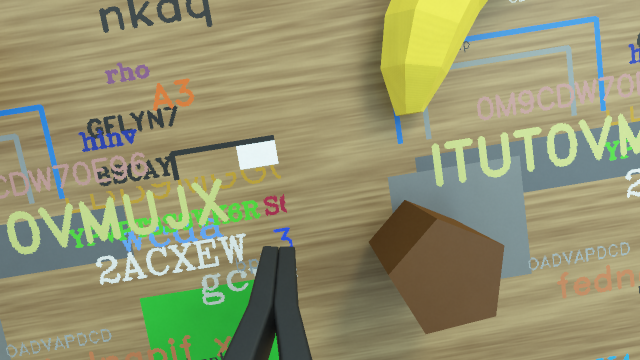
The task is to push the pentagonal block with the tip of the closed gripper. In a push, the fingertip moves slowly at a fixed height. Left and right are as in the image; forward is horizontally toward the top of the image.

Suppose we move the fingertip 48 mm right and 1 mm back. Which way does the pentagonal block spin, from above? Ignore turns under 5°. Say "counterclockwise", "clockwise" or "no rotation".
no rotation

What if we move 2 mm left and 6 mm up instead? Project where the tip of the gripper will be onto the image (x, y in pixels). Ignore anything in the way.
(273, 269)
